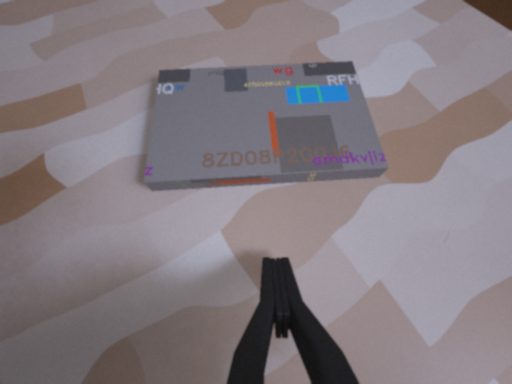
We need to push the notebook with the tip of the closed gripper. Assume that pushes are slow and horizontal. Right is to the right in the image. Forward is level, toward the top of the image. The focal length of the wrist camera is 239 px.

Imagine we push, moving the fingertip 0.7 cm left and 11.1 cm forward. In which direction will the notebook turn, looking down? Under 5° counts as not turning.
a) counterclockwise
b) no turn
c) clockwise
b

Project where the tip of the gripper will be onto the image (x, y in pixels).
(259, 100)

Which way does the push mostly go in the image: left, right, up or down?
up

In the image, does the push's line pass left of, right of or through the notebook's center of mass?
Through it
